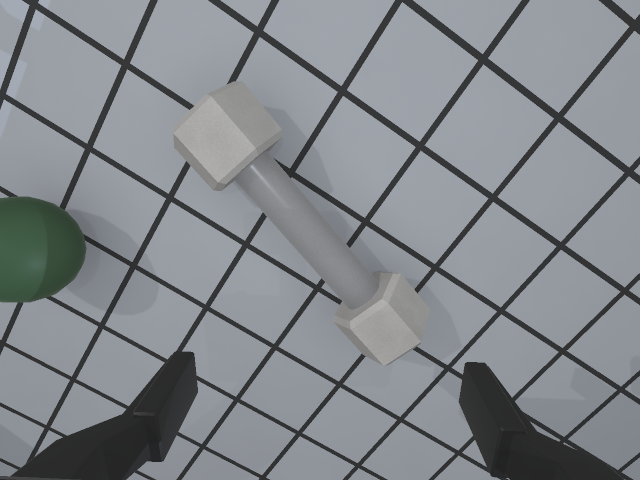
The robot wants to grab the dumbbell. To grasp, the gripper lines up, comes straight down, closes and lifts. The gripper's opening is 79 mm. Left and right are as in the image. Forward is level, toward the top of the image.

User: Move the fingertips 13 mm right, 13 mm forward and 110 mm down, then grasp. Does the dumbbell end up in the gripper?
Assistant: No
